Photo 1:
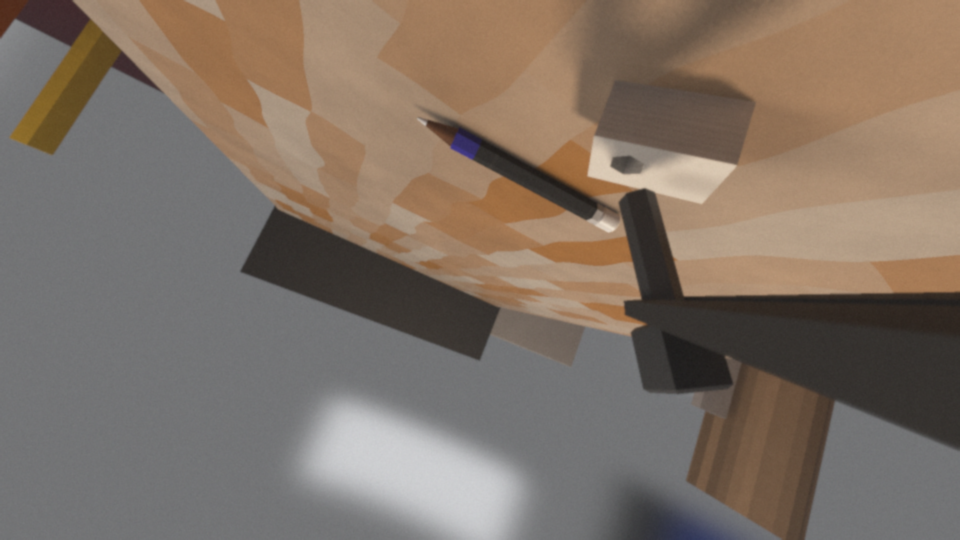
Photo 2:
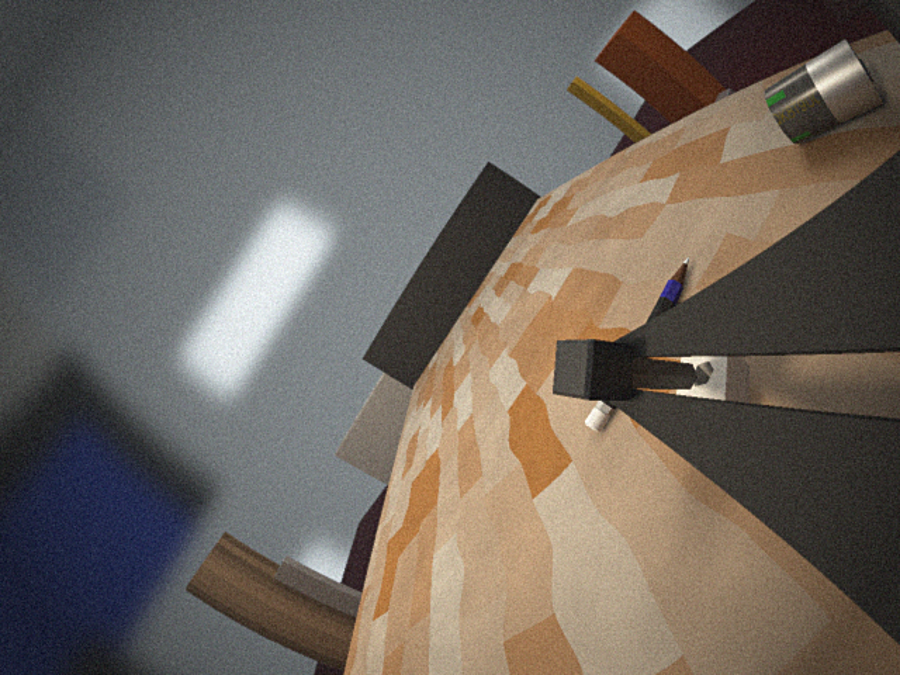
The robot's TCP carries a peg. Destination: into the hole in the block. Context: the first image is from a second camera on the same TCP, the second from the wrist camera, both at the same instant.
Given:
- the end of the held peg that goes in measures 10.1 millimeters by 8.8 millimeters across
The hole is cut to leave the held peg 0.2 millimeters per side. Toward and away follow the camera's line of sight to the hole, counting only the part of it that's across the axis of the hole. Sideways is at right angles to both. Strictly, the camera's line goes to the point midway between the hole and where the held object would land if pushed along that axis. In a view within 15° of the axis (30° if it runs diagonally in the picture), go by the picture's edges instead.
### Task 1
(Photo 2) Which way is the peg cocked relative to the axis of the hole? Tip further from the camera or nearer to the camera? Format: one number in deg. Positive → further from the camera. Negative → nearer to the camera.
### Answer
22
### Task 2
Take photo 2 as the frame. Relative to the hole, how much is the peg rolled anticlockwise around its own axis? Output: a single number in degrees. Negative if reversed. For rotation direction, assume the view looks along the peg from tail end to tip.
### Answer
-16
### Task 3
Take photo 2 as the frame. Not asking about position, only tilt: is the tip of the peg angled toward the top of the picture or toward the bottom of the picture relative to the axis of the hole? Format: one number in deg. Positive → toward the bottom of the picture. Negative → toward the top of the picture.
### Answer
-18
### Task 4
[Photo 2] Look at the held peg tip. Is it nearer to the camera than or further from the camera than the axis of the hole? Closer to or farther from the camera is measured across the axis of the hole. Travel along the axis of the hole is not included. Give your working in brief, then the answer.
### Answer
Photo 2: tip at (686, 376), hole at (702, 373)
Photo 1: tip at (636, 196), hole at (626, 165)
Let g be the gap along the axis, d the offset away from photo 2's camera, and s the offset downward in photo 2
s ≈ 4.6 mm
In photo 2 it looks 3.8 mm out along the axis: 0.73 g + 0.69 d - 0.02 s = 3.8
In photo 1 it looks 5.5 mm across the axis (right is positive): -0.72 d + 0.69 s = 5.5
Solving: g = 8.4 mm, d = -3.2 mm
Answer: Nearer
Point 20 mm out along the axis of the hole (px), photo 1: (605, 225)
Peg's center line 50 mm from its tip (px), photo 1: (681, 373)
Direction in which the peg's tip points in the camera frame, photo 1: [-0.09, -0.95, 0.31]
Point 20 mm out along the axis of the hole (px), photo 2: (671, 344)
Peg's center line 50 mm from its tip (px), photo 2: (582, 369)
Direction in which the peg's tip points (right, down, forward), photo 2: [0.93, 0.10, 0.35]
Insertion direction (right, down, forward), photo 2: [0.84, 0.53, 0.12]
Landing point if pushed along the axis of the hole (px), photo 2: (698, 387)
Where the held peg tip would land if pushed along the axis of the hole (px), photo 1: (644, 171)
